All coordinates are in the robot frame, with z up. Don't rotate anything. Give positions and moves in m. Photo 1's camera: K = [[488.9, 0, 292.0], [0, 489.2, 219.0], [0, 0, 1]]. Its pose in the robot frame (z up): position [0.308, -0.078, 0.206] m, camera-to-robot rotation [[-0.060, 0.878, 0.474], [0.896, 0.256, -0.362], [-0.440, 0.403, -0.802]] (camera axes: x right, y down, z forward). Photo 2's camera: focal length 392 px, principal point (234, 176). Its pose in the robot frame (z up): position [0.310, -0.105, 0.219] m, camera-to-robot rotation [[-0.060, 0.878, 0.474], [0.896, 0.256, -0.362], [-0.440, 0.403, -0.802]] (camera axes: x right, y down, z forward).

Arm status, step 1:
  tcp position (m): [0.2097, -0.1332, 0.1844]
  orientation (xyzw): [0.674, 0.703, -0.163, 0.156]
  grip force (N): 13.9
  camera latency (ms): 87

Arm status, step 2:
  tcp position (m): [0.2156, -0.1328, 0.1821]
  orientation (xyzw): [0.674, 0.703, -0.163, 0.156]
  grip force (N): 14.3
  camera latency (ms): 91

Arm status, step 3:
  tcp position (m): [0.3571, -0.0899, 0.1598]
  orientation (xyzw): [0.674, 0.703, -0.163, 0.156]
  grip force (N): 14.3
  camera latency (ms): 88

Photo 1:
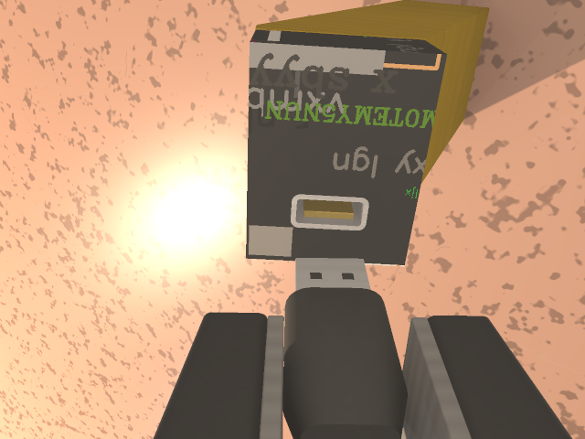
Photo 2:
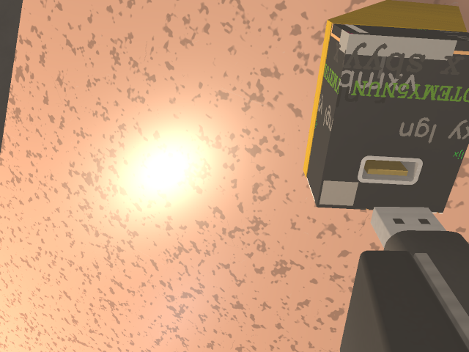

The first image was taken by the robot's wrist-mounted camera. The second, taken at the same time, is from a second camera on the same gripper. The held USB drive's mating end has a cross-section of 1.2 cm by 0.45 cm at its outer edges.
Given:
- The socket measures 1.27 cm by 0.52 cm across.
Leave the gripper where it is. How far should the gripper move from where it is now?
[0.0000, 0.0000, 0.0000]
